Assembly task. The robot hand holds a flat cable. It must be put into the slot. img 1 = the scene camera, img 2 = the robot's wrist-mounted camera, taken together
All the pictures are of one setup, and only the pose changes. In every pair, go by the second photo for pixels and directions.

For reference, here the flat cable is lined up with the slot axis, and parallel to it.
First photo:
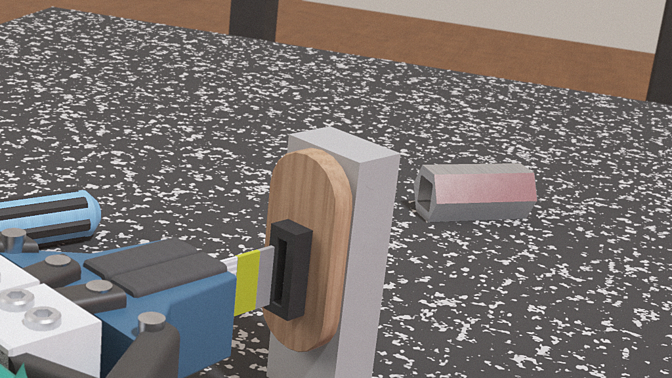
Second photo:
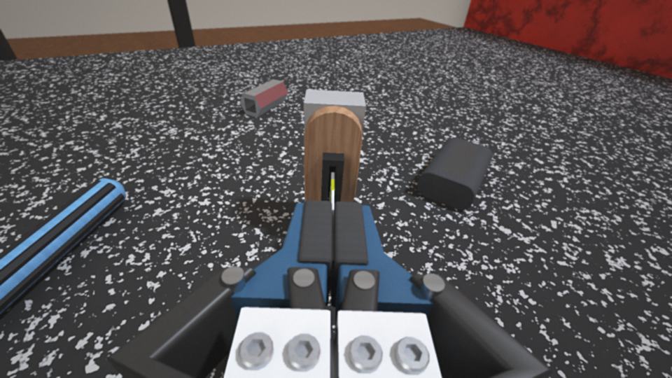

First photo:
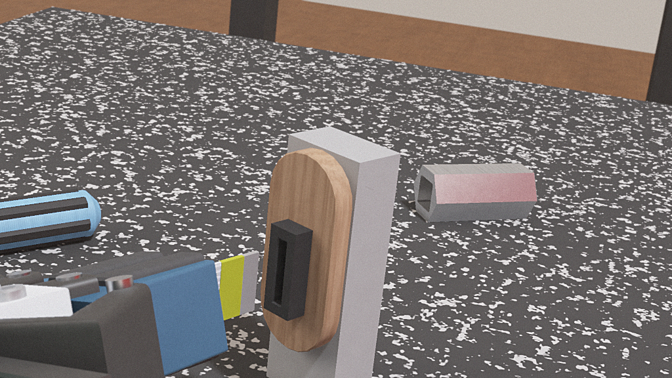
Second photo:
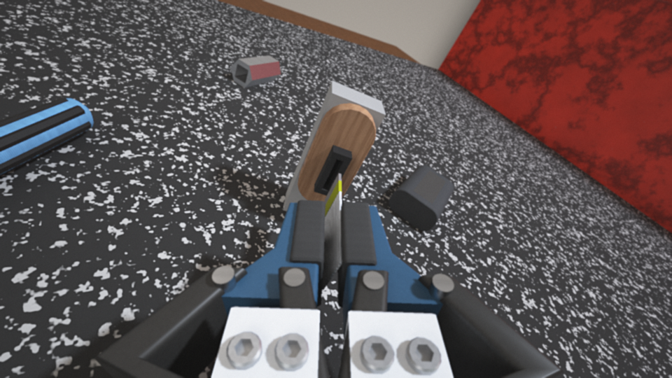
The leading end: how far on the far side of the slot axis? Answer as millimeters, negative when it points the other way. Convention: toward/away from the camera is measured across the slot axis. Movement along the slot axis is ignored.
0
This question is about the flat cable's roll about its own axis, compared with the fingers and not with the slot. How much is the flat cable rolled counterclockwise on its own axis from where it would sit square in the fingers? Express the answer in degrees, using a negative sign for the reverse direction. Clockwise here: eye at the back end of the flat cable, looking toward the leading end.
-19
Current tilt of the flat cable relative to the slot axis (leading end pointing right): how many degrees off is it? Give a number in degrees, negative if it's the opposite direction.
0
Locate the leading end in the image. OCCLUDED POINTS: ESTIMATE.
(332, 187)
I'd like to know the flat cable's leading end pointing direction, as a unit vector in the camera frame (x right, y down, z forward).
[0.01, -0.62, 0.78]
